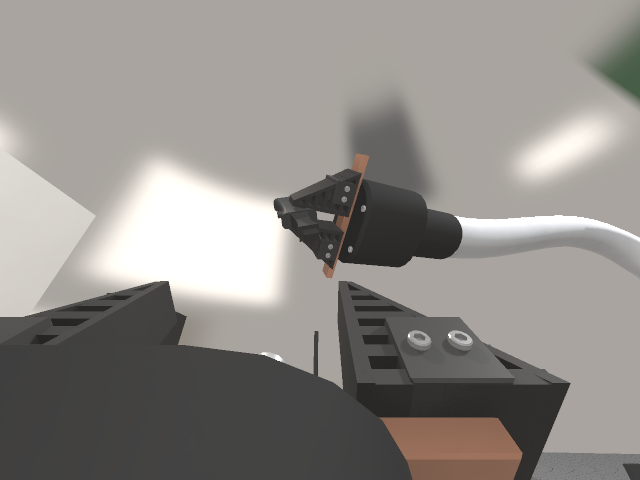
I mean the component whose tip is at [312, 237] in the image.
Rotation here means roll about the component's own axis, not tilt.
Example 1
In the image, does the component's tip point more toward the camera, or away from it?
Toward
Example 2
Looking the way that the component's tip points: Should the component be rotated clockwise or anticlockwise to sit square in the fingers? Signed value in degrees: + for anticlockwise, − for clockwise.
18
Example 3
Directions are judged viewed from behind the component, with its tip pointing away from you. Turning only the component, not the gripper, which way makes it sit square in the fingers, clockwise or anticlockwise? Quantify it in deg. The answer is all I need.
Anticlockwise, 18 degrees
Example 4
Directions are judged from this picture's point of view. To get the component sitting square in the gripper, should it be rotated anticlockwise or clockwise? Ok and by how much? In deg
Clockwise, 18 degrees
